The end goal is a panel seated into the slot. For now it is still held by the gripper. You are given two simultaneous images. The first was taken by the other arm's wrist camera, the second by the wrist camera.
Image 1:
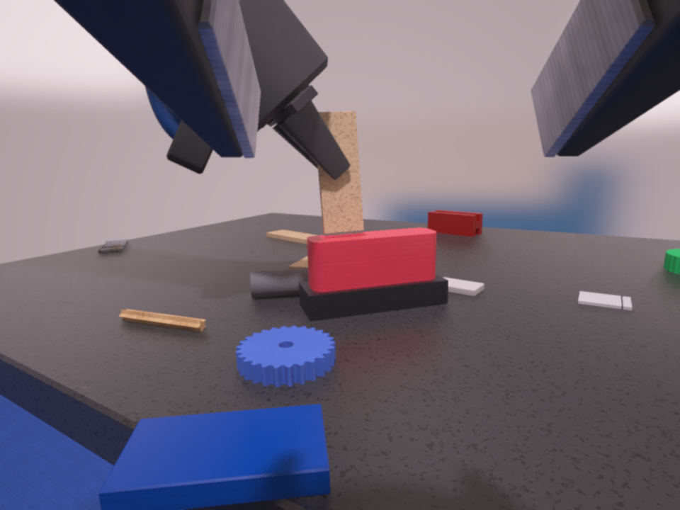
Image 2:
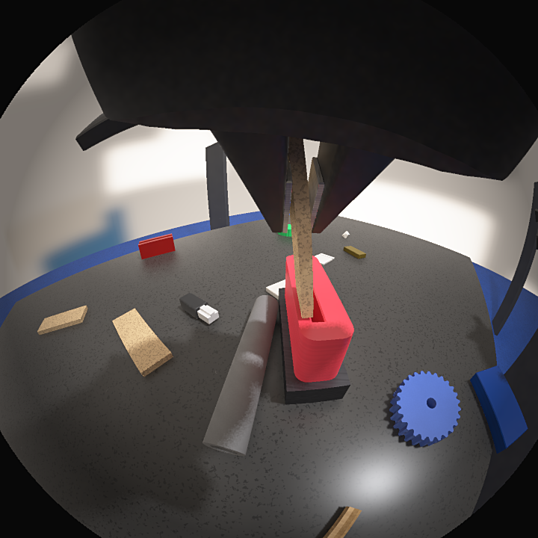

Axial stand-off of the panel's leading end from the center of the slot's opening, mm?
1.9 mm
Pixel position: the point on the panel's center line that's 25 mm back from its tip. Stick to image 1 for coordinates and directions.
(340, 196)
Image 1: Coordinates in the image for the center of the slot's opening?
(345, 235)
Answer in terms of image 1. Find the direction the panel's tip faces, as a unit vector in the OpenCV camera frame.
[0.07, 0.99, 0.12]
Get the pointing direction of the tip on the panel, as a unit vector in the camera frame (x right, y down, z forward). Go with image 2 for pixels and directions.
[0.12, 0.87, 0.48]
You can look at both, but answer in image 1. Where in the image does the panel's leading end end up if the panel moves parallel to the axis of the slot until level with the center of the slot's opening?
(343, 234)
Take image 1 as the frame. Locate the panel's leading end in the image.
(343, 231)
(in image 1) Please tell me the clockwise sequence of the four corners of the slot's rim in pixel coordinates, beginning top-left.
(323, 236), (363, 233), (366, 235), (326, 238)
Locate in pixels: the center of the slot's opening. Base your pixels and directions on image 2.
(312, 302)
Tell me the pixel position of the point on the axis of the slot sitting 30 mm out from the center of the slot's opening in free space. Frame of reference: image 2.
(319, 247)
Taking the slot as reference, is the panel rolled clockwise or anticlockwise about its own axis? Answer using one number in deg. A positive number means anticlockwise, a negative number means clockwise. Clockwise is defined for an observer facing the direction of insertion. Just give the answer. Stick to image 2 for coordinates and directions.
-1
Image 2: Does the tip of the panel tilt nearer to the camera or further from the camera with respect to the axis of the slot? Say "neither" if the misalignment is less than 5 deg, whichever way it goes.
neither
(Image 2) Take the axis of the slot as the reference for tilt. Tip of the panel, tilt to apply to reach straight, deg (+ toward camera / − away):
3°
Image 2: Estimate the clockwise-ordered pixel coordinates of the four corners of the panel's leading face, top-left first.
(295, 285), (304, 284), (313, 317), (301, 318)
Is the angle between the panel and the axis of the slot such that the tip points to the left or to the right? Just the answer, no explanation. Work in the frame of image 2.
right
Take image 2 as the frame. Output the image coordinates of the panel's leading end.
(303, 299)
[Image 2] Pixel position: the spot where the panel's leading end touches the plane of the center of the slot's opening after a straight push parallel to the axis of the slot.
(303, 302)
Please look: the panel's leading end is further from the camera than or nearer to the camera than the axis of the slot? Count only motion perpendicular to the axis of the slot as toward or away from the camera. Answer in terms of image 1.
further
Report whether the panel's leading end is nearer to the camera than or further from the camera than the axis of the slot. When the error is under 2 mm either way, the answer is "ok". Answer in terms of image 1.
further
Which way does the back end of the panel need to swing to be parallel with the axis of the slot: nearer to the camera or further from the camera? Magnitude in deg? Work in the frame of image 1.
6 deg nearer
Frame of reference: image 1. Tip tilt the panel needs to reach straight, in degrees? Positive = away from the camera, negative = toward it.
+6°
